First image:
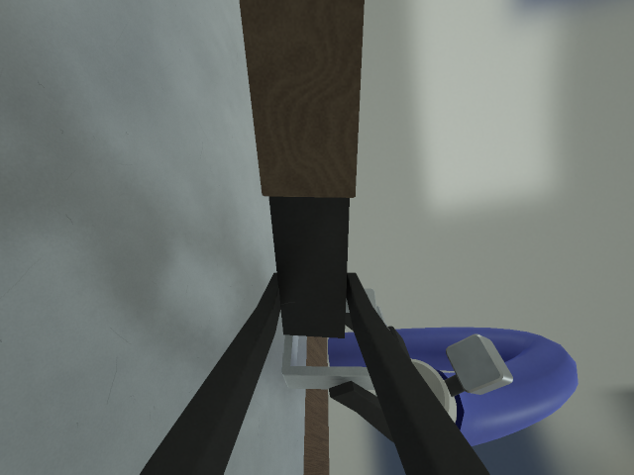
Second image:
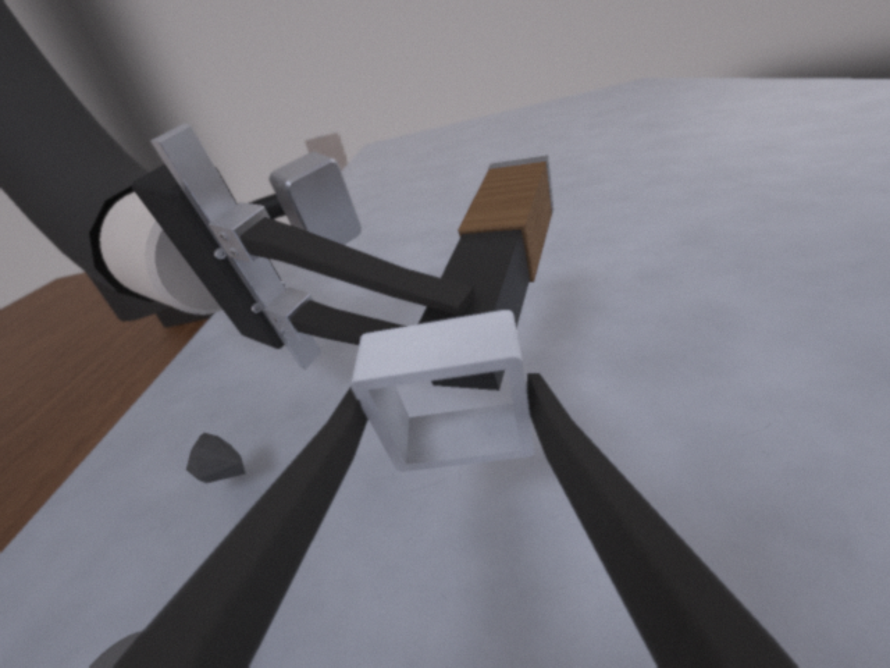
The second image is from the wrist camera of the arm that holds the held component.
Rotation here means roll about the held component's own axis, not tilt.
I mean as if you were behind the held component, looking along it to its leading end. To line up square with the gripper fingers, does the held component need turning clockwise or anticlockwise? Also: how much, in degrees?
11.5° clockwise
